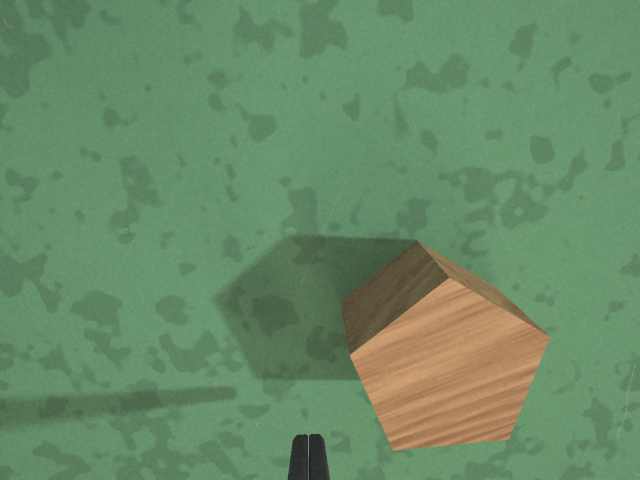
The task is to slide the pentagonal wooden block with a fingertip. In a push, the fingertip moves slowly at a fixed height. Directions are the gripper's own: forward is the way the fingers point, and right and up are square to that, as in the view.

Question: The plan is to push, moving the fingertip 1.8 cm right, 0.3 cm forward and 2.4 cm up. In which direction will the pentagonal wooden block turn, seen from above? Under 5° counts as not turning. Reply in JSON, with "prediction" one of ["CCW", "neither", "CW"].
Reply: {"prediction": "CW"}
